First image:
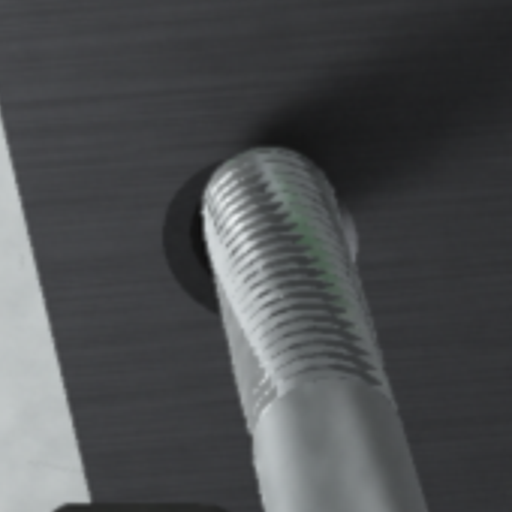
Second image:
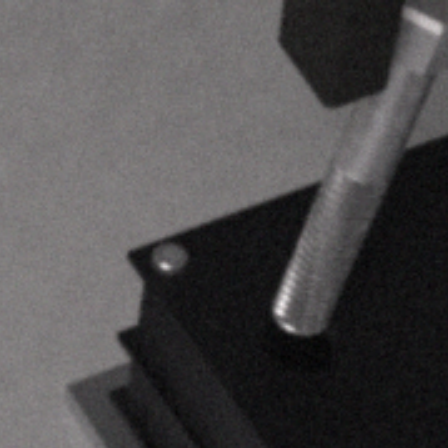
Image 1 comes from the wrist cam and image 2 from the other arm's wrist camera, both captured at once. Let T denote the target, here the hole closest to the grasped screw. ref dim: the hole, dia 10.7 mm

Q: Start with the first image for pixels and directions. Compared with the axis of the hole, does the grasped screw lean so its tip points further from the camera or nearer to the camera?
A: further

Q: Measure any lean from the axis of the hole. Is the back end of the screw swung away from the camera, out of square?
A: No

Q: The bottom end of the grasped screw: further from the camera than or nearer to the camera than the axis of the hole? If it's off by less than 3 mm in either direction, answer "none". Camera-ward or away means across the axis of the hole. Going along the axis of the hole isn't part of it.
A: nearer

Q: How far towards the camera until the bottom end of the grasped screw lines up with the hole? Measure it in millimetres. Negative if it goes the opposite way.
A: -4.6

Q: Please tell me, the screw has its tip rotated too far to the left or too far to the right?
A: Too far to the left.

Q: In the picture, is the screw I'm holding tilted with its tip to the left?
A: Yes

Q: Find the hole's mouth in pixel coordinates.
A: [260, 242]

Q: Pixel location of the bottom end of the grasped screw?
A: [267, 204]

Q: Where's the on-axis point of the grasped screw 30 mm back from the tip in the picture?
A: [322, 417]

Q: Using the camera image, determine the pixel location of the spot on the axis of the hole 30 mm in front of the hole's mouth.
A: [248, 462]

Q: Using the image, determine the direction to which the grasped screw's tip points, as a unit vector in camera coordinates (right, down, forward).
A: [-0.25, -0.62, 0.75]

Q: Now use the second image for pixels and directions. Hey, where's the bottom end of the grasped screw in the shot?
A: [299, 315]

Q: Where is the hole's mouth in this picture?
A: [303, 346]

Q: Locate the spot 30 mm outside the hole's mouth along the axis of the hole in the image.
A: [340, 219]

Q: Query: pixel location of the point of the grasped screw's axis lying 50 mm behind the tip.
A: [403, 71]

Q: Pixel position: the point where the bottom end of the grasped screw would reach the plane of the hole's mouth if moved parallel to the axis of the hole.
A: [296, 325]

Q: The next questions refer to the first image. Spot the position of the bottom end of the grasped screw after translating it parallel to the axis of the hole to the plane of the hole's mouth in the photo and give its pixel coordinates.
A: [268, 188]

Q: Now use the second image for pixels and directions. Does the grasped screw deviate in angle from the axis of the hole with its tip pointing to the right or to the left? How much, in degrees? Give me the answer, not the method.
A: left, 6°

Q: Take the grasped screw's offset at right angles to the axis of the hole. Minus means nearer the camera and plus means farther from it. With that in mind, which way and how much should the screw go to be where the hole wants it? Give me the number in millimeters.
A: -4.1 mm

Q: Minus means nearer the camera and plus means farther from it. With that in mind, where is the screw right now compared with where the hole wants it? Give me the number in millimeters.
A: +4.1 mm
